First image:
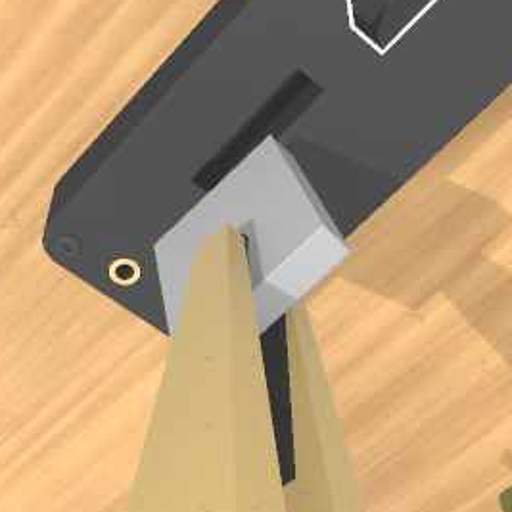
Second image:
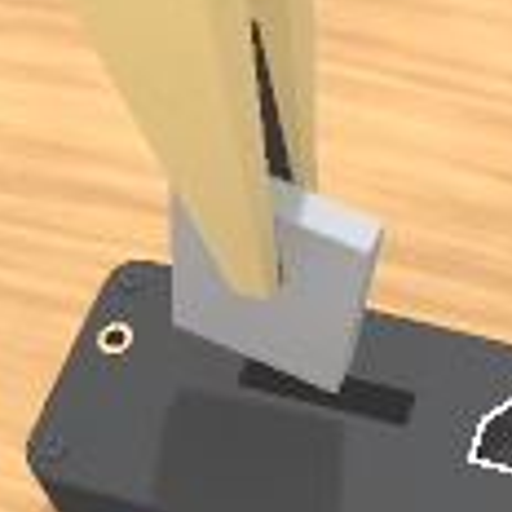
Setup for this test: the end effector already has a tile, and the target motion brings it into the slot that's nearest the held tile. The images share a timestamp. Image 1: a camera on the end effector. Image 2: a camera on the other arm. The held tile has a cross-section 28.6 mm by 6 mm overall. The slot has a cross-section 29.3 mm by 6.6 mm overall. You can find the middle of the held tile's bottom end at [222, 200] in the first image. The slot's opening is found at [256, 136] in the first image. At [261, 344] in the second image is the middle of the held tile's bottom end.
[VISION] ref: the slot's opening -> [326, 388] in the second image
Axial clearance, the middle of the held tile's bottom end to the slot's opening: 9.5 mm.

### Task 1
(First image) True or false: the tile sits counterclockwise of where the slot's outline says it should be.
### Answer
False.
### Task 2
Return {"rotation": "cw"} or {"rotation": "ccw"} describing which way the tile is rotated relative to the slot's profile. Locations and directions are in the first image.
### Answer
{"rotation": "cw"}
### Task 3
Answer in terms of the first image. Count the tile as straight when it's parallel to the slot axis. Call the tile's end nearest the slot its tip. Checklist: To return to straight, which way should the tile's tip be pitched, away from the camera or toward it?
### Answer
The tip should be pitched 6° toward the camera.
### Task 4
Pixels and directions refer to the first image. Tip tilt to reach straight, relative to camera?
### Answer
6° toward the camera.
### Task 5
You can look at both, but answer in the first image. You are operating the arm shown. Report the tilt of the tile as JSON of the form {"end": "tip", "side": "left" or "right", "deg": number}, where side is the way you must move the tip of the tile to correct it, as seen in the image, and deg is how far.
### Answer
{"end": "tip", "side": "right", "deg": 7}
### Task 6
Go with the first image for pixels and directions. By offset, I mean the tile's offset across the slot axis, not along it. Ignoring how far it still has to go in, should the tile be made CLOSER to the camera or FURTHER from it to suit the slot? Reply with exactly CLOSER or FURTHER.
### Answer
CLOSER
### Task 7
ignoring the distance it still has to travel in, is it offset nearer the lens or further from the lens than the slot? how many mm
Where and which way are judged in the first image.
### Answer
further from the lens, 7 mm
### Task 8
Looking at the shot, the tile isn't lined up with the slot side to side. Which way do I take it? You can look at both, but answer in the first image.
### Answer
Right
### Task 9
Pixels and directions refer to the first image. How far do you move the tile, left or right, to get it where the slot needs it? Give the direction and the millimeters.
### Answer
7 mm right
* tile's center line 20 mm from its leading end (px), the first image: [240, 249]
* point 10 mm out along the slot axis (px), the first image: [260, 161]
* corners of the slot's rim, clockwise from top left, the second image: [249, 352], [417, 393], [406, 427], [236, 384]
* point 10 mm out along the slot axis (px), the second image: [322, 355]
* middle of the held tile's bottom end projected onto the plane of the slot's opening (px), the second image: [267, 376]
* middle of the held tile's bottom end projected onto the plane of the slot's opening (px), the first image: [220, 175]
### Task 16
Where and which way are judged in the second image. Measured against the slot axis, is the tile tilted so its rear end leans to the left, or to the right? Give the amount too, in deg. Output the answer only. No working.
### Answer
8 degrees right
